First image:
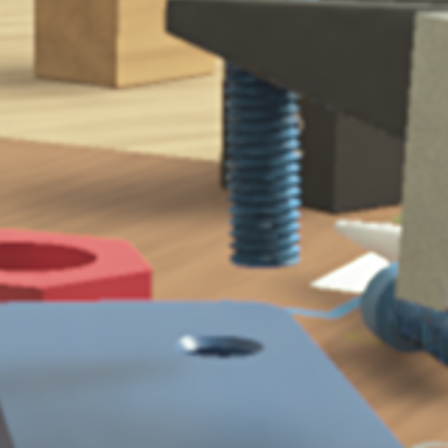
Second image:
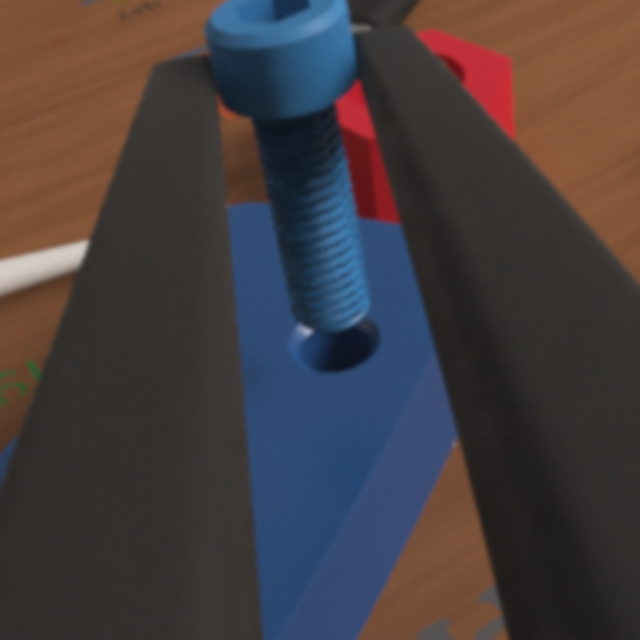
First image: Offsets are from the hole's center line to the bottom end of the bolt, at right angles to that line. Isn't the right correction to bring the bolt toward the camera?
No

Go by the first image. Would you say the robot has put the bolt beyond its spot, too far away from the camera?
No

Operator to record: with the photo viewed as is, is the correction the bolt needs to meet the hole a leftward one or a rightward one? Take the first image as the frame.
Leftward

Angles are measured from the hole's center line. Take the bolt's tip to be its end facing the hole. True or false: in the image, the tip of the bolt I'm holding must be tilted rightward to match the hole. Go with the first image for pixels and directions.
False

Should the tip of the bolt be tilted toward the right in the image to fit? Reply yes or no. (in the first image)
no
